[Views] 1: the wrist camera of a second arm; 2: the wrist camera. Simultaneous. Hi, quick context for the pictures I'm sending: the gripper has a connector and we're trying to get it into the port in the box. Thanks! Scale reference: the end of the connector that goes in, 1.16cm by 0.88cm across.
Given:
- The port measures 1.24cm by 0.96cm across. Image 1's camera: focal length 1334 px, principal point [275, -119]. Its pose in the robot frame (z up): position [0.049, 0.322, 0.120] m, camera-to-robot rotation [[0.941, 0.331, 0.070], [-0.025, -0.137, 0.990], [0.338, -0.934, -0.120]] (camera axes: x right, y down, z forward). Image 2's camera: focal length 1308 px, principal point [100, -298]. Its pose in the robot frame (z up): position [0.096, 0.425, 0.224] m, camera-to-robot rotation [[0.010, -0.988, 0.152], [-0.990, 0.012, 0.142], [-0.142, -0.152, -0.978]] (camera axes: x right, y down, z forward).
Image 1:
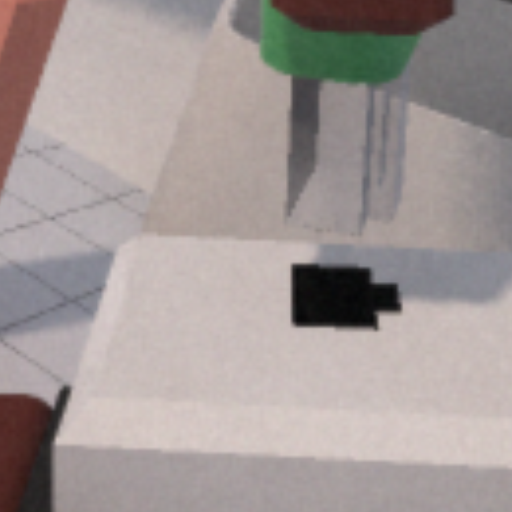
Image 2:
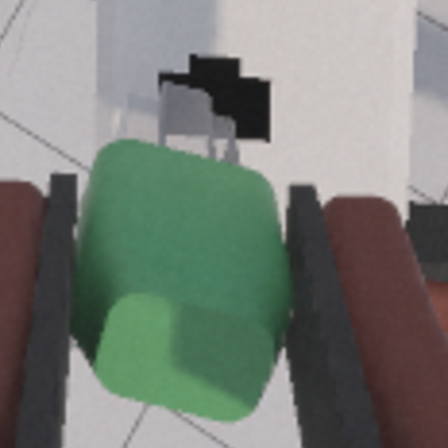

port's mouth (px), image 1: [332, 295]
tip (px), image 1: [336, 201]
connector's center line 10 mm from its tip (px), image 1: [342, 98]
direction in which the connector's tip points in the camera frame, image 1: [-0.04, 0.97, 0.24]
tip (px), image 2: [172, 132]
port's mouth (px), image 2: [214, 106]
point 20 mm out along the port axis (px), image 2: [202, 200]
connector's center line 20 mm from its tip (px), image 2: [178, 238]
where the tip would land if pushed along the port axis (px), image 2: [177, 103]
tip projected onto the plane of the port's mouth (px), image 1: [332, 275]

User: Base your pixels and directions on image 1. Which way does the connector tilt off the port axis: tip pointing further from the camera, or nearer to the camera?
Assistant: further

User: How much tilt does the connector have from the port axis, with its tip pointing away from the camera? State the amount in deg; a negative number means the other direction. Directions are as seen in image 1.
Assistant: 6

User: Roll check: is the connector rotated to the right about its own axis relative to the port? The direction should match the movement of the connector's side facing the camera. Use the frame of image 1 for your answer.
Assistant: no

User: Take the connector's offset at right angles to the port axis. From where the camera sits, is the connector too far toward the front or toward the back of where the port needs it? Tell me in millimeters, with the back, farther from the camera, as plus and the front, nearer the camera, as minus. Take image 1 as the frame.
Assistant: +4.0 mm

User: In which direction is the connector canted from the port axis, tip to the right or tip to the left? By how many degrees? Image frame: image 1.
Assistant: 0°

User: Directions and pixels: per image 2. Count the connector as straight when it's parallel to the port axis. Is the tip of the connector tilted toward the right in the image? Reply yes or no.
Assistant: no
